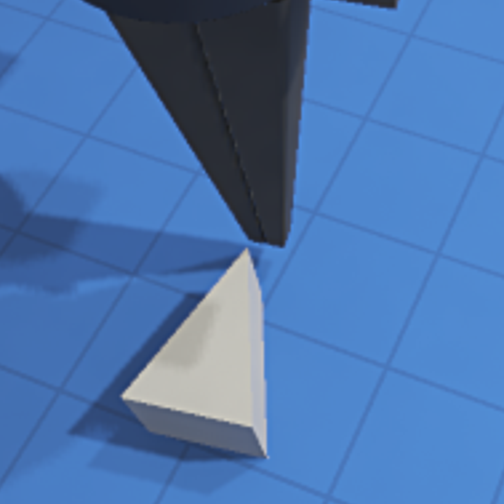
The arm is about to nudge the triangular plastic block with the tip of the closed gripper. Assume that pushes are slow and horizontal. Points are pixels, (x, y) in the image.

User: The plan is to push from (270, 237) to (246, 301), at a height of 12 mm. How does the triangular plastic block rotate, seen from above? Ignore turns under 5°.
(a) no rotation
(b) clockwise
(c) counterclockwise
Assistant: a
